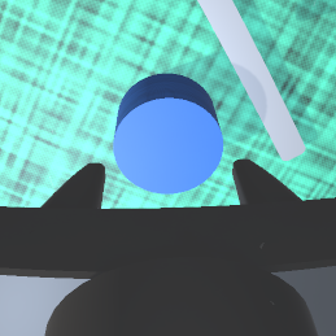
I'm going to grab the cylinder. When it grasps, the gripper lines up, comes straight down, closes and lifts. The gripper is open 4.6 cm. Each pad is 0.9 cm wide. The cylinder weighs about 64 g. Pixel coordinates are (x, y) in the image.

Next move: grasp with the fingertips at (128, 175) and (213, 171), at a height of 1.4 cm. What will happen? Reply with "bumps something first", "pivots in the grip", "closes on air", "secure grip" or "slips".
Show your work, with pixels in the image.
Way in: clear.
The fingers overlap it by 1.9 cm from their tips.
They meet a corner or a slope.
That's too steep for friction to hold.
Answer: slips
